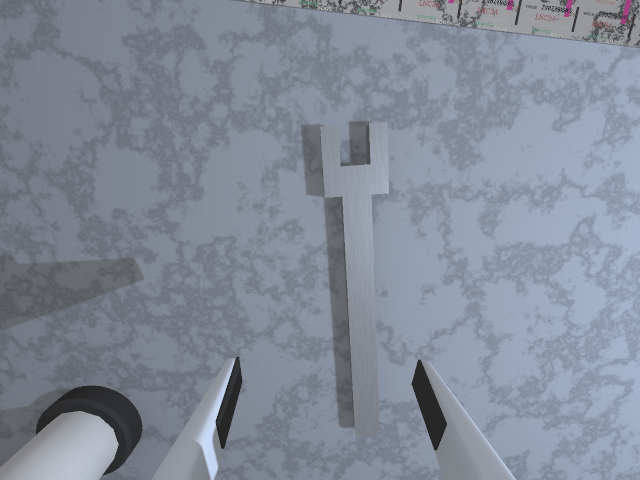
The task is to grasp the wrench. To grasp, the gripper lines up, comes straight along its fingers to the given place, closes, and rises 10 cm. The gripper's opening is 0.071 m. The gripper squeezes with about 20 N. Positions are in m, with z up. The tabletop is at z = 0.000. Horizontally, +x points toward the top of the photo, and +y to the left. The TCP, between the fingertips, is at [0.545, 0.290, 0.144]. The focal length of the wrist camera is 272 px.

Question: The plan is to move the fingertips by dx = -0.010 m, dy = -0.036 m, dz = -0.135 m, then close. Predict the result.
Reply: It's held firmly, and lifts cleanly.
